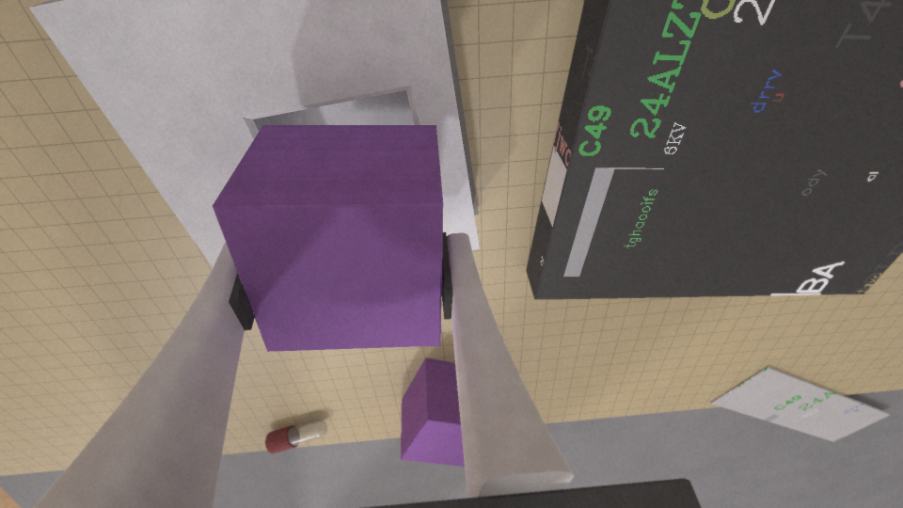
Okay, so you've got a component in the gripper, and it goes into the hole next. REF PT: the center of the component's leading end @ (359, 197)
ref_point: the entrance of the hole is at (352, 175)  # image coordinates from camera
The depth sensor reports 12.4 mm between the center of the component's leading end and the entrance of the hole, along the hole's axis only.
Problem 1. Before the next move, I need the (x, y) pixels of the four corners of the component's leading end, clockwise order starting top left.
(263, 124), (436, 124), (435, 253), (297, 256)

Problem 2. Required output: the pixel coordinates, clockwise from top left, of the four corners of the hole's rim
(251, 121), (406, 92), (435, 220), (309, 241)

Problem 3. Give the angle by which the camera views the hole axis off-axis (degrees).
31

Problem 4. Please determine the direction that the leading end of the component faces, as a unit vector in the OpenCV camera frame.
[-0.06, -0.64, 0.77]

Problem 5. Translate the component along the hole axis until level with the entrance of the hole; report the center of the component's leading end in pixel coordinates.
(363, 173)

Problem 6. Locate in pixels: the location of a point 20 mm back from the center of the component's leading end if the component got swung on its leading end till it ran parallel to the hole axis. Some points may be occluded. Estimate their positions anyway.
(352, 243)

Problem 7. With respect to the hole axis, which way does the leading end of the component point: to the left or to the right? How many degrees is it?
1° right

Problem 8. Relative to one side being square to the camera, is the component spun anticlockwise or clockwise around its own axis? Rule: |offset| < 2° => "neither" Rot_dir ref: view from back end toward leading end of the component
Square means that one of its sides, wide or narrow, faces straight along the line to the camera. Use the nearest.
anticlockwise

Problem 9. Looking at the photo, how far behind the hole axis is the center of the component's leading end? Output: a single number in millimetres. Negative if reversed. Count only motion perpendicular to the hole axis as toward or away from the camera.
-1.4

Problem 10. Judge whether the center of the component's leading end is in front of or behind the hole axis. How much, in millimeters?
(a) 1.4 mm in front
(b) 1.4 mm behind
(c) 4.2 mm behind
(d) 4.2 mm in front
a

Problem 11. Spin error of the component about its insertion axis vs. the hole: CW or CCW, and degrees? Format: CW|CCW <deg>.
CW 11

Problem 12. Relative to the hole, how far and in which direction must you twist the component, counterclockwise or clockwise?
Twist it 11° counterclockwise.
